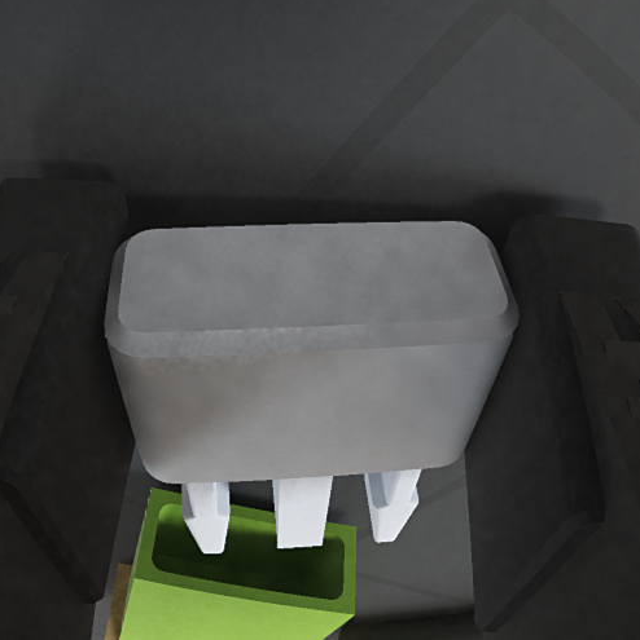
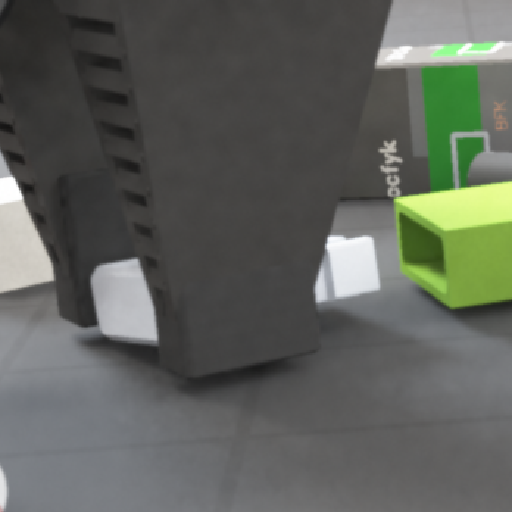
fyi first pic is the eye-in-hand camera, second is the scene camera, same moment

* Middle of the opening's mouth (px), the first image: x=251, y=553
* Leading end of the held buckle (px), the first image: x=296, y=514
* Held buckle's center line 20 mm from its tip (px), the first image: x=304, y=405
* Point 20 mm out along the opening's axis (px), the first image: x=301, y=476
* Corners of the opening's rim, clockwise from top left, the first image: x=161, y=501, x=344, y=535, x=343, y=601, x=149, y=568
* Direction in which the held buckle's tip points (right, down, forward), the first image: [-0.07, 0.68, 0.73]
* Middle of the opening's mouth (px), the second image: x=422, y=251
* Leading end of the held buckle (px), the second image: x=344, y=262
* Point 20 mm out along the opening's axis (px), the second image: x=290, y=271
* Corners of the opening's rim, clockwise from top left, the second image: x=397, y=210, x=443, y=238, x=447, y=296, x=402, y=264
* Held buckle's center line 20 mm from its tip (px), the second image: x=221, y=287
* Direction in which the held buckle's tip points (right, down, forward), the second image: [0.83, -0.24, 0.50]
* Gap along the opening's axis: 11.4 mm
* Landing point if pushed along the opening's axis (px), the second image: x=418, y=251
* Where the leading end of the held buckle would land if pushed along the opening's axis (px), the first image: x=268, y=553

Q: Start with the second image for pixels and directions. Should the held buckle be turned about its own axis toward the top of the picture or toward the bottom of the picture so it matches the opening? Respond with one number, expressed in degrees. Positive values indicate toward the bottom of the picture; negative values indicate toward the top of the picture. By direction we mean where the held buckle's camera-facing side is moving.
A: 9

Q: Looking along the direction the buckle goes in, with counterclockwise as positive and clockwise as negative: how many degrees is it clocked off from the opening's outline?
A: 9°

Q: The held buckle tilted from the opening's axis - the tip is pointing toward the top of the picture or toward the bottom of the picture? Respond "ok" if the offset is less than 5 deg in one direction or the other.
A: ok

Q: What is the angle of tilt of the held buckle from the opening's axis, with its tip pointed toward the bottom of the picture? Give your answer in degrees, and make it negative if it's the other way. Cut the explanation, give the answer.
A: -2

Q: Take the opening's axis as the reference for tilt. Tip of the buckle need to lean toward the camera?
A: Yes

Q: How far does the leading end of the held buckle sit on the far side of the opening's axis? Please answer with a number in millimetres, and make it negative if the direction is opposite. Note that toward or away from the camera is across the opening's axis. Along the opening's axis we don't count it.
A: 2.0

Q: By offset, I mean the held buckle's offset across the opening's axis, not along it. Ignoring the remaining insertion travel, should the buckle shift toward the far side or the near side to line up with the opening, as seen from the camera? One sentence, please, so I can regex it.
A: It should shift toward the near side.

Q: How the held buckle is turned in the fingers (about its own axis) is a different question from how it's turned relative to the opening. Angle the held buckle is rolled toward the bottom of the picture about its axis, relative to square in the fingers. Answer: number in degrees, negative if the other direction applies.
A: -9

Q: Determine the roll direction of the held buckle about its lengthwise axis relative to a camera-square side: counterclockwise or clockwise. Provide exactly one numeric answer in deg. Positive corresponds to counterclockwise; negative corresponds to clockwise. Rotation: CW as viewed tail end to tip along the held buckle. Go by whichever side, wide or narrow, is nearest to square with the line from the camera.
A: -6
